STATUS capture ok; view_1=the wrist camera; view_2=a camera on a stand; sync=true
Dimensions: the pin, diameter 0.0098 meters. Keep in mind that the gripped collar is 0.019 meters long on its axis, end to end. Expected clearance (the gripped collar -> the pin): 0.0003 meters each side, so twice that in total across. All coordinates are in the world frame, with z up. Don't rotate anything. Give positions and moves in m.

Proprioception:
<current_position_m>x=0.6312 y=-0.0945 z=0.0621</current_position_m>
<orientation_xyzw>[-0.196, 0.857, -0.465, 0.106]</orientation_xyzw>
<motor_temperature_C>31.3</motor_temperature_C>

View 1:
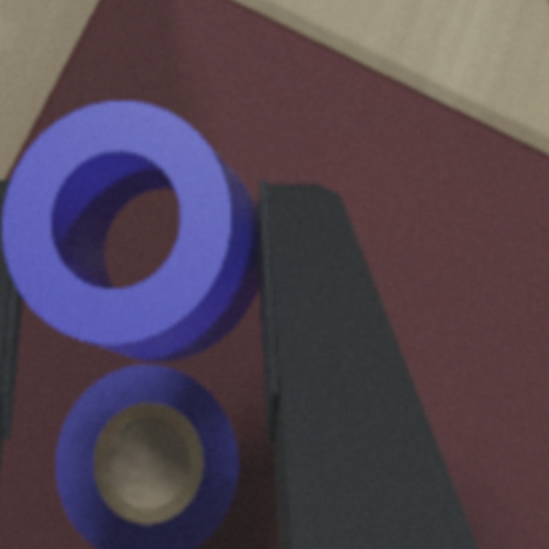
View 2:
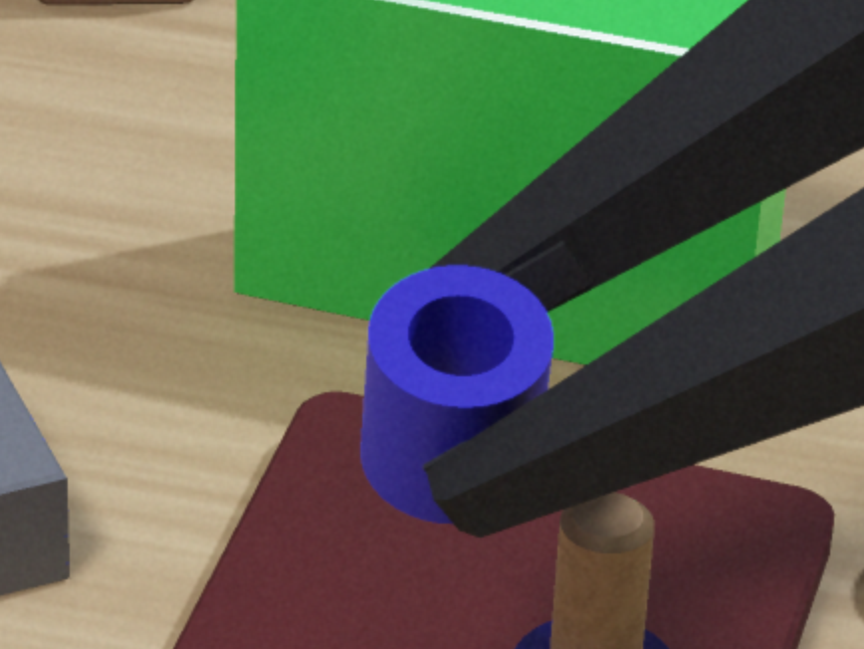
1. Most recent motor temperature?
31.3 C
